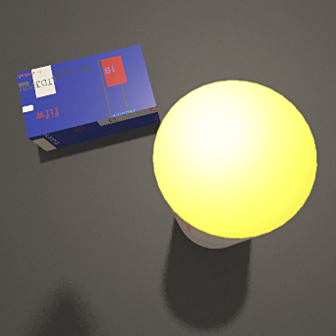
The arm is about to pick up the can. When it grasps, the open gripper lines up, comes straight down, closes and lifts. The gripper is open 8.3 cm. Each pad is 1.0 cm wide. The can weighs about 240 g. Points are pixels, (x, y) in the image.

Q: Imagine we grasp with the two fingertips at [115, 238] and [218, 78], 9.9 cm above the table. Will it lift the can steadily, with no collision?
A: No
